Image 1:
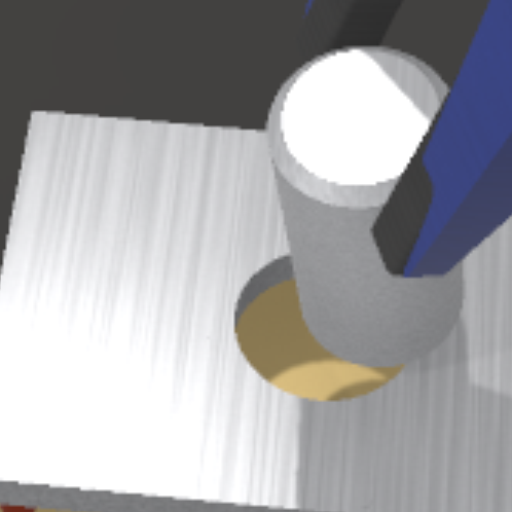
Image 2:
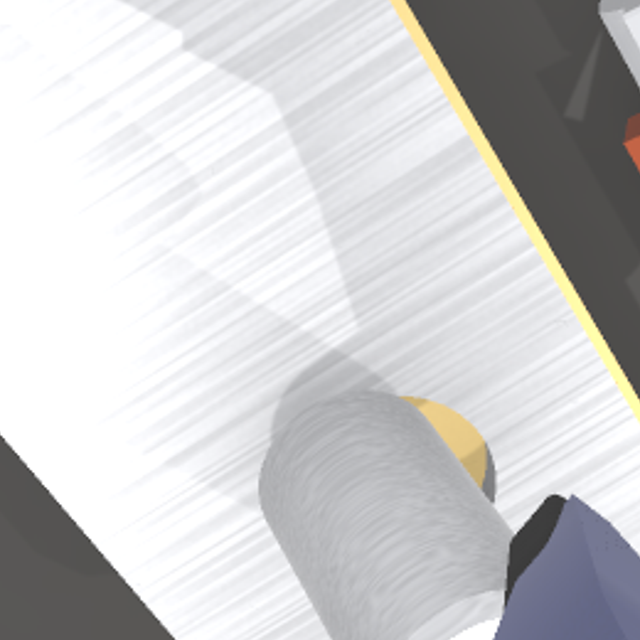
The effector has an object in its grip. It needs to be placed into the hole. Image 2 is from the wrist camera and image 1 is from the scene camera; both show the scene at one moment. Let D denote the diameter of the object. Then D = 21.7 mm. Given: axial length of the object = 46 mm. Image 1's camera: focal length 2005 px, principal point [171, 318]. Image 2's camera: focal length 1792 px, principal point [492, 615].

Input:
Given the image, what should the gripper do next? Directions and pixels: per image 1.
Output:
Tilt the object's back end 7° right and 9° to the far side, pivoting on its tip. Move the object 7 mm left and 3 mm to the near side. Then push it straight in.
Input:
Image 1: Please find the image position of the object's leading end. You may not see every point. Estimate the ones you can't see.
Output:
[382, 299]
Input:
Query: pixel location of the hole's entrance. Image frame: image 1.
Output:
[325, 322]
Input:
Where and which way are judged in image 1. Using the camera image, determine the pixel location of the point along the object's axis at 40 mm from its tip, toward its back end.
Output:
[363, 143]
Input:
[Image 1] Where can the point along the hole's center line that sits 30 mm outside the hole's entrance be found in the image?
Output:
[342, 185]
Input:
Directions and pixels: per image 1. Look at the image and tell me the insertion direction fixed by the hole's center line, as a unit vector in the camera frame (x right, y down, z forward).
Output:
[-0.01, 0.56, 0.83]
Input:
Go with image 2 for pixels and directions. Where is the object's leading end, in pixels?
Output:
[346, 469]
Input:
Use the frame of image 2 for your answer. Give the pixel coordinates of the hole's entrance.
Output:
[393, 491]
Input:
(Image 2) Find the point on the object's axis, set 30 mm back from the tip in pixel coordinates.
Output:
[436, 608]
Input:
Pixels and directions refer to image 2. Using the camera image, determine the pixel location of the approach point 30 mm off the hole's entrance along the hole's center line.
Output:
[434, 625]
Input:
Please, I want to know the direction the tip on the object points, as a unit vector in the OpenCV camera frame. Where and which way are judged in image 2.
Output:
[-0.37, -0.53, 0.76]
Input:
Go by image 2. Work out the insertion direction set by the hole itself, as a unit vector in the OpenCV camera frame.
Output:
[-0.18, -0.52, 0.83]
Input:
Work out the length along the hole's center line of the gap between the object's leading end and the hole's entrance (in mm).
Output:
3 mm
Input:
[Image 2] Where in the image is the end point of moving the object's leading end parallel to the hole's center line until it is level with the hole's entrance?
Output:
[343, 457]
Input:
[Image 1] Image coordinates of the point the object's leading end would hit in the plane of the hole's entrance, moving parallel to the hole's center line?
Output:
[380, 312]
